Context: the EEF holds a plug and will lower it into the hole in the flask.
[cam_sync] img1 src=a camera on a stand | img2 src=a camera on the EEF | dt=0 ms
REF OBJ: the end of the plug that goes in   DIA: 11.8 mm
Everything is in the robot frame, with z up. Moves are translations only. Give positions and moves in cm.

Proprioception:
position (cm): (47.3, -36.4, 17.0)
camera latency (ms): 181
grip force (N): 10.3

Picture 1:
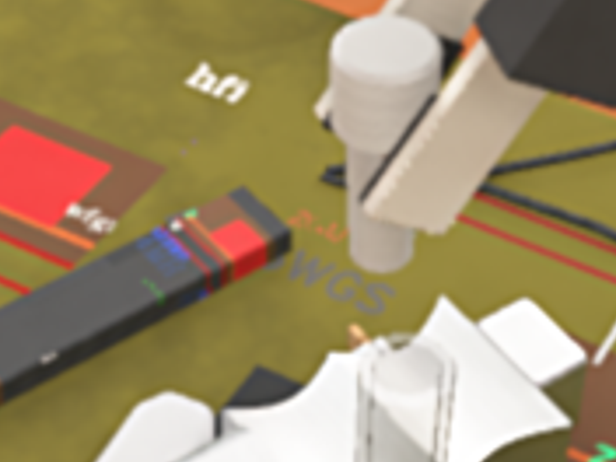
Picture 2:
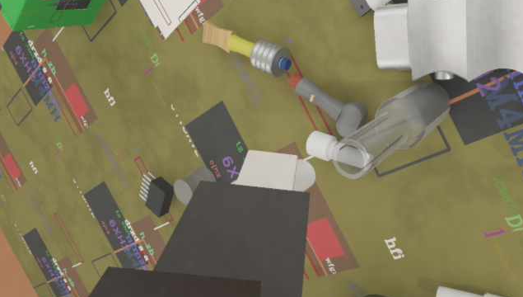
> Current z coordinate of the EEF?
17.0 cm
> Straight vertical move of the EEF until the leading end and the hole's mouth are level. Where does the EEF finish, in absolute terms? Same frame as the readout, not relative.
(47.3, -36.4, 14.3)
